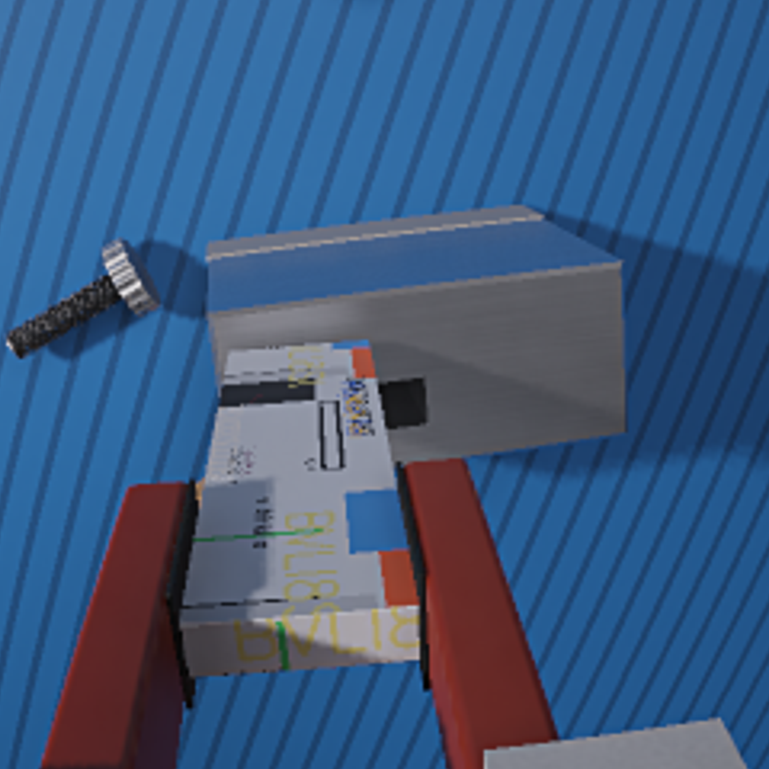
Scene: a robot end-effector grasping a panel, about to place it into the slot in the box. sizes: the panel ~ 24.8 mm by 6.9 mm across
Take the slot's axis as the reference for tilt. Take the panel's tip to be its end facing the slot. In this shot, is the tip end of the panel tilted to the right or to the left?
It's tilted to the right.

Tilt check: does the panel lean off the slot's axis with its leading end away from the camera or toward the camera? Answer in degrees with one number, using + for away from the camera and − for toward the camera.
-2

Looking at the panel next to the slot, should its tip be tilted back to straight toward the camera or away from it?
Its tip should be tilted back away from the camera.

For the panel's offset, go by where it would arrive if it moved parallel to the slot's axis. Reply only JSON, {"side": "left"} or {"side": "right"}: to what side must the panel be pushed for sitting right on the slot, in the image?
{"side": "right"}

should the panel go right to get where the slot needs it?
yes

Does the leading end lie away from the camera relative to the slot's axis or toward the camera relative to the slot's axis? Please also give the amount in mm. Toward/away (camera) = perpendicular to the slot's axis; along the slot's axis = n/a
toward, 12.7 mm

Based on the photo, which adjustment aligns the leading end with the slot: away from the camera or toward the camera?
away
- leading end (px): (300, 363)
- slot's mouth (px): (354, 410)
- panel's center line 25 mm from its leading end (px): (300, 415)
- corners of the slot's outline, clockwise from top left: (277, 396), (424, 377), (428, 424), (284, 444)
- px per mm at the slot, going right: 5.4
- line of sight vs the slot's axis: 20°
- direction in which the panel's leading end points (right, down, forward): [-0.05, -0.35, 0.94]
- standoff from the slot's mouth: 3.0 mm
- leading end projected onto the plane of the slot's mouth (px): (299, 359)
